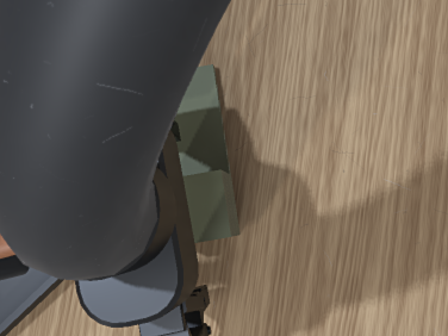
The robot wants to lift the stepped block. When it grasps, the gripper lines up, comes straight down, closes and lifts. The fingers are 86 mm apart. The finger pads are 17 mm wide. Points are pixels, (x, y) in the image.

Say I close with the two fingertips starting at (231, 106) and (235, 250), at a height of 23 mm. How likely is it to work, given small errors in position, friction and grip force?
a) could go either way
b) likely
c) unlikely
a
